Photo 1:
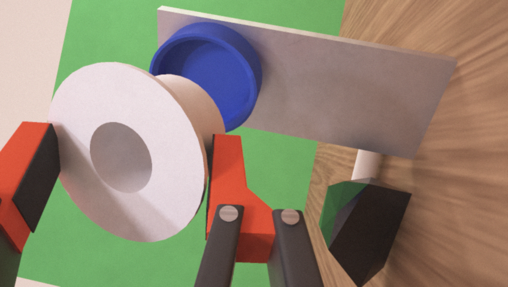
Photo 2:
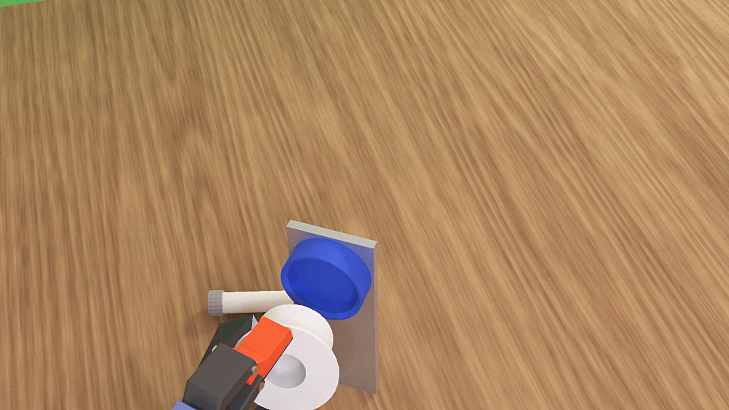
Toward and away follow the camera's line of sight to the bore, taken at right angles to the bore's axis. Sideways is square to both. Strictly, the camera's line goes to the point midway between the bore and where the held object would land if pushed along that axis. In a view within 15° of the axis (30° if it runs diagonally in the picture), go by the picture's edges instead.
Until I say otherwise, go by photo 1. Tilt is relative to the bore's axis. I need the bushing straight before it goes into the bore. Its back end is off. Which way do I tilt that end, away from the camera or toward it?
Away from the camera.
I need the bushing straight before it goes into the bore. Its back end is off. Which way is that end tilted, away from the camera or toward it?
Toward the camera.
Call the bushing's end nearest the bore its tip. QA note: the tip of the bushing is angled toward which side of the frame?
Right
